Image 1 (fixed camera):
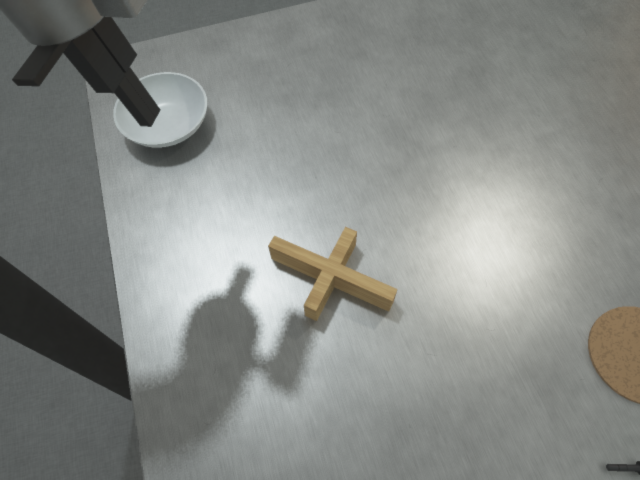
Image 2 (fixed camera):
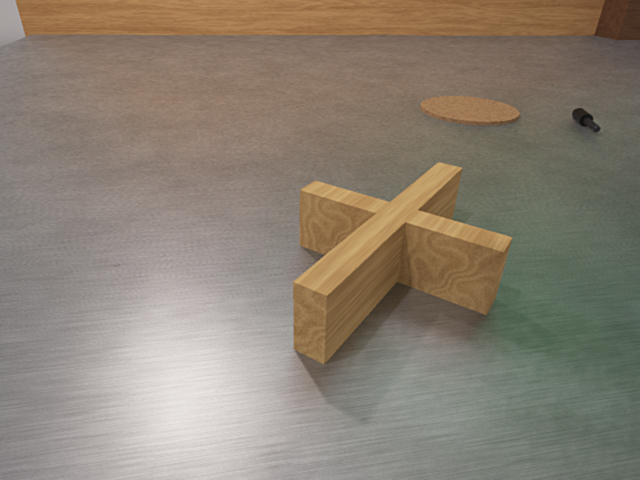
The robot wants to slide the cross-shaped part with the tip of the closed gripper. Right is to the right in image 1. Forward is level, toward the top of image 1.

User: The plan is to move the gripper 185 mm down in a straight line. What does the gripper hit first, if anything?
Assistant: Nothing
